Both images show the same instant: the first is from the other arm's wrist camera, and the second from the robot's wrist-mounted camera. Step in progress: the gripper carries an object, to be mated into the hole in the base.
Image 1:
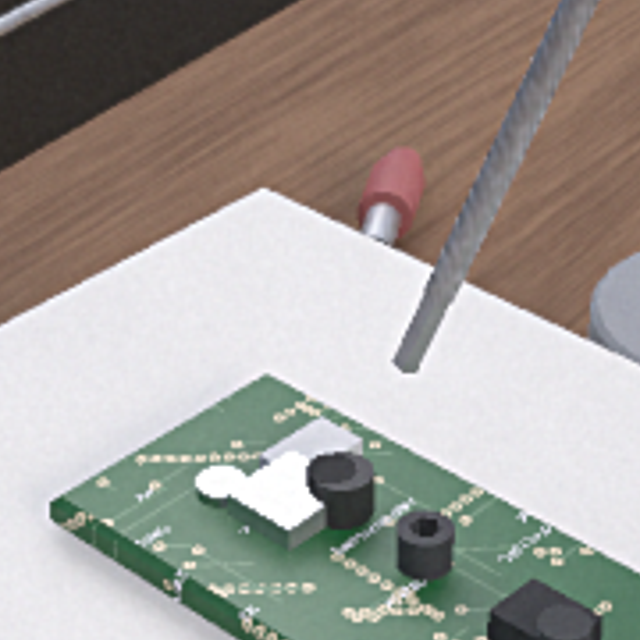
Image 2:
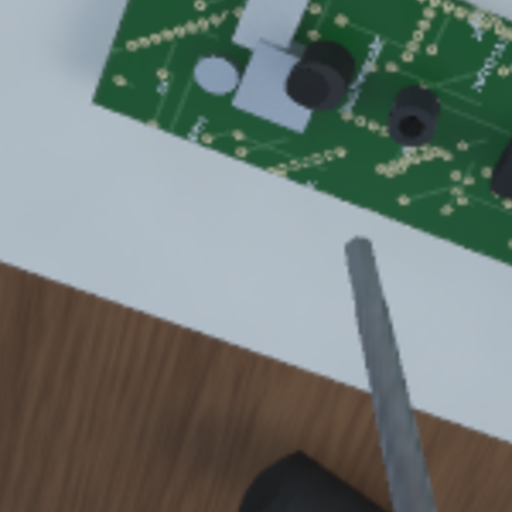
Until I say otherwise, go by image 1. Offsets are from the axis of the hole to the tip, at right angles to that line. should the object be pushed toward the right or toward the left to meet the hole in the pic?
toward the right
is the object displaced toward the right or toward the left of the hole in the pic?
toward the left
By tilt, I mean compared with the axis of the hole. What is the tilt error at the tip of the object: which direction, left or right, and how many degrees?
Left, 20°
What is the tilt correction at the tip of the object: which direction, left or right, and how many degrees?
Right, 20°
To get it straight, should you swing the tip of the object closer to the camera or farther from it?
closer
